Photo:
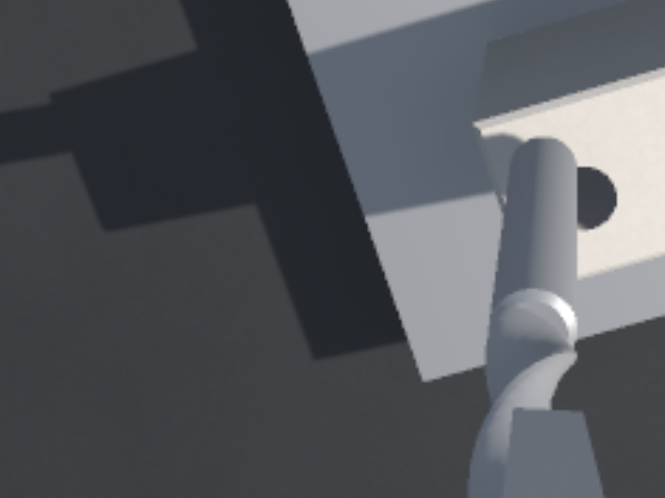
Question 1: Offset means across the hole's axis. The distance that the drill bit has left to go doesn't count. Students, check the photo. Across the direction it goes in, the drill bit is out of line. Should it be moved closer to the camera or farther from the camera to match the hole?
Farther
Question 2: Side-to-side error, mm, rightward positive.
-4 mm
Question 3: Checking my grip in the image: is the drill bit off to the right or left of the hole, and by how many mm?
Left, 4 mm
